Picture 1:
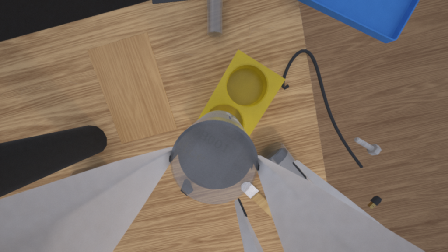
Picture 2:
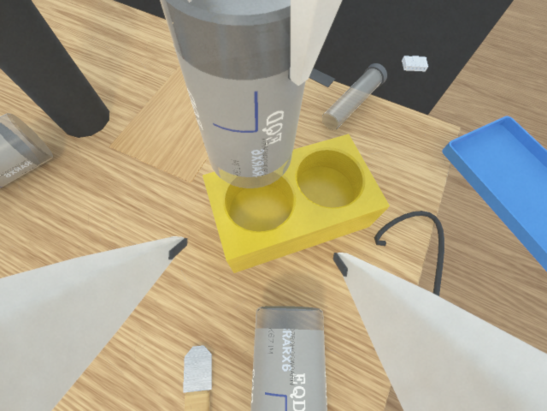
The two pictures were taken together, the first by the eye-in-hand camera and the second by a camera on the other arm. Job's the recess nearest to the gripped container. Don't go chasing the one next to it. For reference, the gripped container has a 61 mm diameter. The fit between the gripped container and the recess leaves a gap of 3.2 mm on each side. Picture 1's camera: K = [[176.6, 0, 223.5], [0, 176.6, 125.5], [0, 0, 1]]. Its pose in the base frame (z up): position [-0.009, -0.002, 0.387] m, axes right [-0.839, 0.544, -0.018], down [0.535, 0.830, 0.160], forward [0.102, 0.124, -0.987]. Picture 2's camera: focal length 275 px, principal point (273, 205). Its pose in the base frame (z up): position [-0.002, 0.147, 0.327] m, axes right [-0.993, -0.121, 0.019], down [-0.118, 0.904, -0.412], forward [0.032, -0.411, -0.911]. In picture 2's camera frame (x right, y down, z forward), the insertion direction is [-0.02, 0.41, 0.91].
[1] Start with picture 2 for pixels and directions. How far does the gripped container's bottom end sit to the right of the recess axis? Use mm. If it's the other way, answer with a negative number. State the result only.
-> -4.3
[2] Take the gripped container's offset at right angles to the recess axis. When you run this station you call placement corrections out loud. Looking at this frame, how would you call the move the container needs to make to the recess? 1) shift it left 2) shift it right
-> 2
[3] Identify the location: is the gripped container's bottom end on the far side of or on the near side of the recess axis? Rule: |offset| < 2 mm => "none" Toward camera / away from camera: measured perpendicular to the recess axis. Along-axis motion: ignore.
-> Far side
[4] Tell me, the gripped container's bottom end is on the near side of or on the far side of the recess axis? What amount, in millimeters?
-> 2.9 mm to the far side
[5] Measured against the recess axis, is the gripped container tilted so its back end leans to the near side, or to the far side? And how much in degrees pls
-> 0°
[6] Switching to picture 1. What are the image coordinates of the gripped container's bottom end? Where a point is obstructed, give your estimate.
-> (218, 133)
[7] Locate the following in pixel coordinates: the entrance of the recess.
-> (223, 124)
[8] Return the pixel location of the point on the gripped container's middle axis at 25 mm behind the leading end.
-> (218, 136)
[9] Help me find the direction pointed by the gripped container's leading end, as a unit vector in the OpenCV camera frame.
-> [0.00, -0.15, 0.99]
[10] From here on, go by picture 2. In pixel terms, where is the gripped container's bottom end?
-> (250, 153)
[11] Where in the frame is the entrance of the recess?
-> (259, 197)
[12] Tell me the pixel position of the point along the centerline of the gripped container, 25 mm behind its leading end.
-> (249, 130)
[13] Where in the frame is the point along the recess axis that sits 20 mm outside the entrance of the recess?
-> (258, 188)
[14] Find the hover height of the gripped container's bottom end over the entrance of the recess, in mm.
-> 70.6
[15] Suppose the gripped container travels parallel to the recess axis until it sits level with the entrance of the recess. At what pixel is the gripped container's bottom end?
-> (254, 195)
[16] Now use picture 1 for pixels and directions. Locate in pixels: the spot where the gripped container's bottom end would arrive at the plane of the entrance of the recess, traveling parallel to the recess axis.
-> (220, 124)
